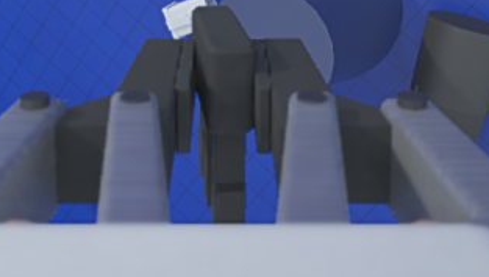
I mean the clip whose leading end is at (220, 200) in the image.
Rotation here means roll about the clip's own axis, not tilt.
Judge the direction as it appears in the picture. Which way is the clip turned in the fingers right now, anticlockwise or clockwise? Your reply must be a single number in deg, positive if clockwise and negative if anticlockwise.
-7.4
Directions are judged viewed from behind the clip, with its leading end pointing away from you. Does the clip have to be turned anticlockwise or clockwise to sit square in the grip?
clockwise
